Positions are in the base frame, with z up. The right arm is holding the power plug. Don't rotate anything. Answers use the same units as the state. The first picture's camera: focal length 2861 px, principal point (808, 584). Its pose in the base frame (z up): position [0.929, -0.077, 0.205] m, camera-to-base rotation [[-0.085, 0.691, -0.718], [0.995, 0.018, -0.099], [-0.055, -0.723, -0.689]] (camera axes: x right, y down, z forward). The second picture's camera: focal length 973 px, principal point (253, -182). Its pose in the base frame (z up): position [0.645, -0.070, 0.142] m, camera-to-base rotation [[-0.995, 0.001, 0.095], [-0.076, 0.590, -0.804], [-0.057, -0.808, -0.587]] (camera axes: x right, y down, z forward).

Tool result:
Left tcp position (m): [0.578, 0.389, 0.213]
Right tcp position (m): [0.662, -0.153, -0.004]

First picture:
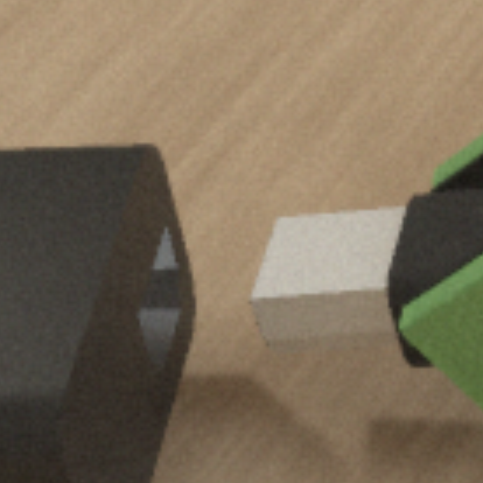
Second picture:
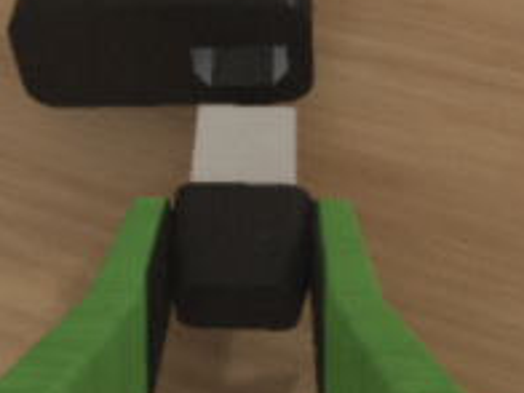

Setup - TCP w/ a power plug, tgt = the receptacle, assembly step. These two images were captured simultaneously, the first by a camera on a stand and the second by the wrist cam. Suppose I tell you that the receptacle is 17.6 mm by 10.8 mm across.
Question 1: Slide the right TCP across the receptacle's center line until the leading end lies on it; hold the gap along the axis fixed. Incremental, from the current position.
[0.002, 0.000, 0.000]

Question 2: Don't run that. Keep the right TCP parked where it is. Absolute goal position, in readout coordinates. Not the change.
[0.662, -0.153, -0.004]
